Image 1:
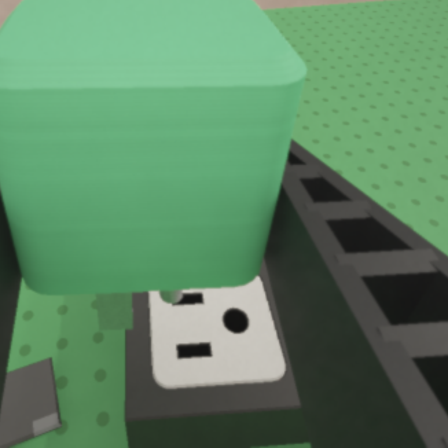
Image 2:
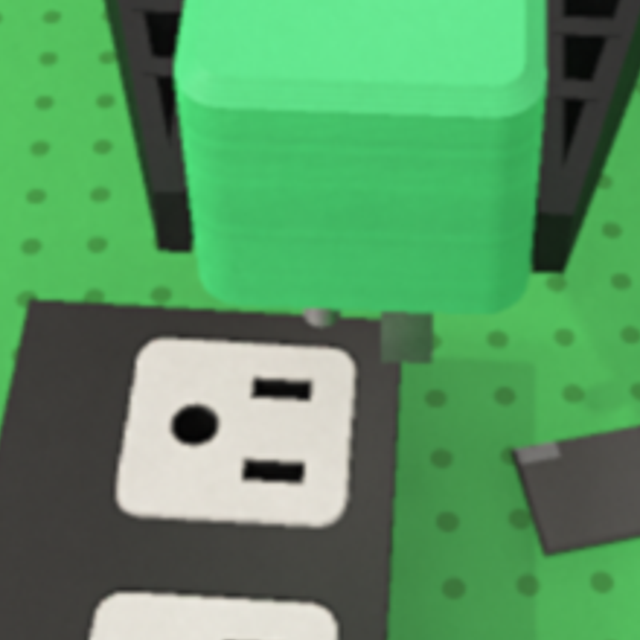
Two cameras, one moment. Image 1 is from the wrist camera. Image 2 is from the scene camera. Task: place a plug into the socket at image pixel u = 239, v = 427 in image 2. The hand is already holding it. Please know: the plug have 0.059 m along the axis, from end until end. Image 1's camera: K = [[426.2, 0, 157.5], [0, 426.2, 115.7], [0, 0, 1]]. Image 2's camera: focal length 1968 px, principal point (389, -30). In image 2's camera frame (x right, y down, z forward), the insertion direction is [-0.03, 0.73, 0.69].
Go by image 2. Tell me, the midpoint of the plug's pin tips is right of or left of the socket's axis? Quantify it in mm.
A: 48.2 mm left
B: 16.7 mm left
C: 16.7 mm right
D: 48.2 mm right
C

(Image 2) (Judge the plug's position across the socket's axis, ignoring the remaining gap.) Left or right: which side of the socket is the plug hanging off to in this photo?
right

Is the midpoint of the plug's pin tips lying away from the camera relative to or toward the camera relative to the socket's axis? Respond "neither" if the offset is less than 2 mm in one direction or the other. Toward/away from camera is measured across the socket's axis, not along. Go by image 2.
away

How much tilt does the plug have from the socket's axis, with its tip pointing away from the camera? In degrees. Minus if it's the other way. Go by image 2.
3

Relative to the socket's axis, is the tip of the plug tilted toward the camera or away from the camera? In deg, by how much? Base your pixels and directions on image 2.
3 degrees away
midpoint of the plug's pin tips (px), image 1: (141, 296)
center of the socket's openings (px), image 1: (211, 322)
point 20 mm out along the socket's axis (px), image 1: (217, 272)
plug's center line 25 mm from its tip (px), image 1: (141, 207)
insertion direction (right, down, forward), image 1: [0.01, 0.81, 0.59]
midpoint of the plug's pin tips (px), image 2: (368, 314)
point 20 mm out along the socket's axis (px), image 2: (235, 336)
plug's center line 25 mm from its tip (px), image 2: (366, 194)
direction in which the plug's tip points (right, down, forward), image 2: [0.00, 0.69, 0.72]
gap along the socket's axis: 20.2 mm
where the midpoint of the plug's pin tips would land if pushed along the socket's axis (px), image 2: (365, 406)
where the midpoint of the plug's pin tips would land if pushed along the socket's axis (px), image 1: (144, 345)
